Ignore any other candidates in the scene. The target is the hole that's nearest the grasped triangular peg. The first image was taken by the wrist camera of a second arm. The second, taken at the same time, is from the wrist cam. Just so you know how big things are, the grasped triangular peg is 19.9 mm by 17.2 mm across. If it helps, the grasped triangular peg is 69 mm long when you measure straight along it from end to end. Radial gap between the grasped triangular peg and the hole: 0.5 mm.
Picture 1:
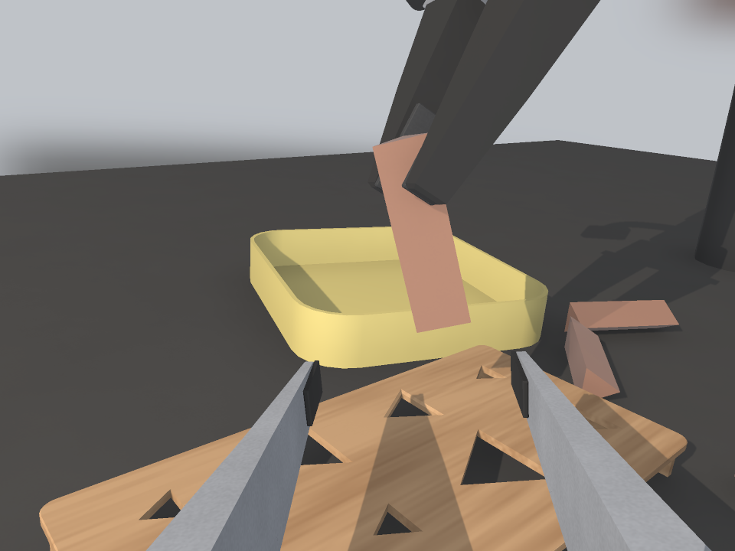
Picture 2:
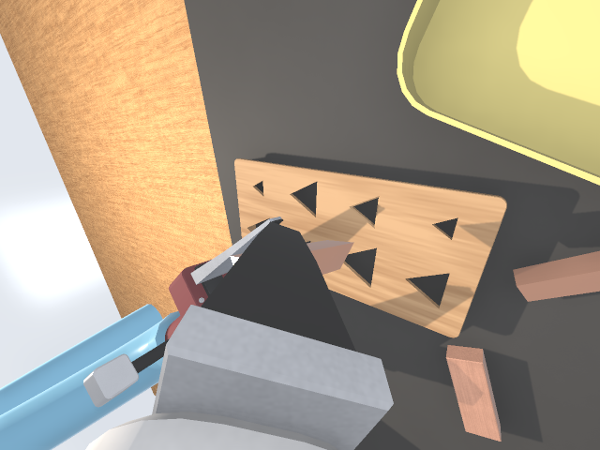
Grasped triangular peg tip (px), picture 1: (443, 322)
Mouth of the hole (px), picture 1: (409, 406)
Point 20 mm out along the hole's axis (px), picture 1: (414, 362)
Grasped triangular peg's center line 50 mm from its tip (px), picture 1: (413, 191)
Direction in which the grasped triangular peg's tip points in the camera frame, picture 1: [0.24, 0.93, 0.26]
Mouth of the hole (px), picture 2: (367, 210)
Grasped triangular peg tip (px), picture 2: (340, 250)
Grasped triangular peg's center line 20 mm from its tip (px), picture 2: (319, 255)
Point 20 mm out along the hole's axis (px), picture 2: (357, 219)
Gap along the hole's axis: 42.5 mm
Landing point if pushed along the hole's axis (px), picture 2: (364, 227)
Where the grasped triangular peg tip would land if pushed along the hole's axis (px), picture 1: (431, 421)
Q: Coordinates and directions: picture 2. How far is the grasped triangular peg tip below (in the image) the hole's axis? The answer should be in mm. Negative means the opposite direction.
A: 13.0
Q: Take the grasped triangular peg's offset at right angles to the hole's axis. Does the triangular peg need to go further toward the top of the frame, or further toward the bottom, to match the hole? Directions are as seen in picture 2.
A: Further toward the top
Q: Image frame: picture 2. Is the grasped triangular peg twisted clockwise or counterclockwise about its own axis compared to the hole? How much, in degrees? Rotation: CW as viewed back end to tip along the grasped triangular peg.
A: Clockwise, 16 degrees
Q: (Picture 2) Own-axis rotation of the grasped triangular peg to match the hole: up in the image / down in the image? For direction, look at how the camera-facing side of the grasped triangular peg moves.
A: Up
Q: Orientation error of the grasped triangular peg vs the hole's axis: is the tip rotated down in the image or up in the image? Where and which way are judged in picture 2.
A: Down
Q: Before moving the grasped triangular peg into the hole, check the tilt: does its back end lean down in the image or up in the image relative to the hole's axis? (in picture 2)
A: Up
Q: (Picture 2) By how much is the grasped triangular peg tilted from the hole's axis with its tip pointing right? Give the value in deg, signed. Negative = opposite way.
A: 11
